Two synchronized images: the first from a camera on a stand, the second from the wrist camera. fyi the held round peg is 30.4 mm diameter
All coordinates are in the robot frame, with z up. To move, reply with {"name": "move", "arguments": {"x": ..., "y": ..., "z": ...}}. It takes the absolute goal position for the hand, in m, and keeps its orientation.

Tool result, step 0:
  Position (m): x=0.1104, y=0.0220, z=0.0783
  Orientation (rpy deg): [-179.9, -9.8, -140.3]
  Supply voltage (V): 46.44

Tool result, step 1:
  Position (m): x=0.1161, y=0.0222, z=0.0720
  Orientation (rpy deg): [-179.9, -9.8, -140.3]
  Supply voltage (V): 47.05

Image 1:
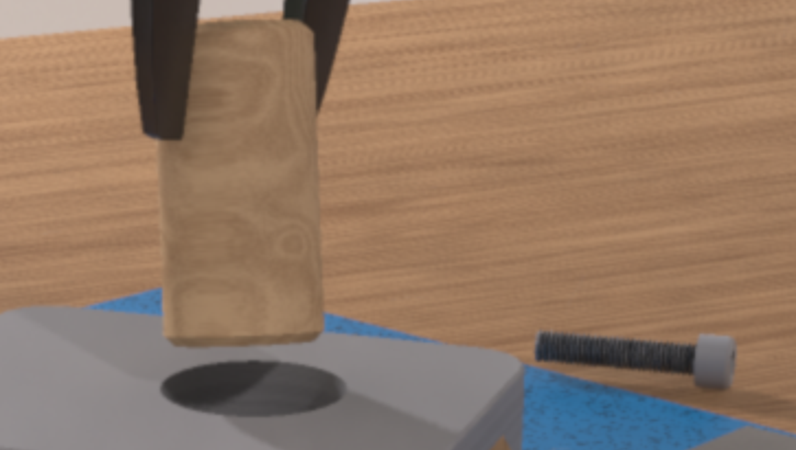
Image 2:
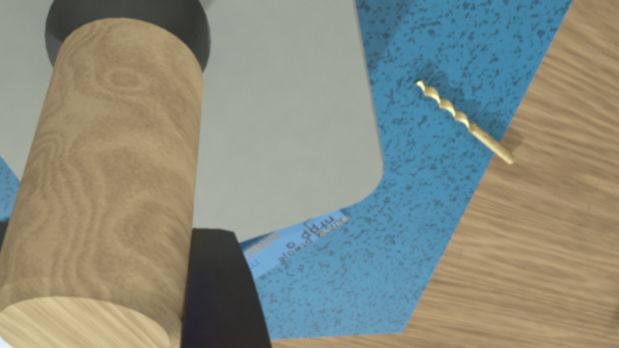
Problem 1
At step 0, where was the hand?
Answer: x=0.1104, y=0.0220, z=0.0783

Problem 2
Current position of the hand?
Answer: x=0.1161, y=0.0222, z=0.0720

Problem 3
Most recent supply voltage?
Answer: 47.05 V

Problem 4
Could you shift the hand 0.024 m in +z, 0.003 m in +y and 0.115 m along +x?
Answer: {"name": "move", "arguments": {"x": 0.2311, "y": 0.0252, "z": 0.0960}}
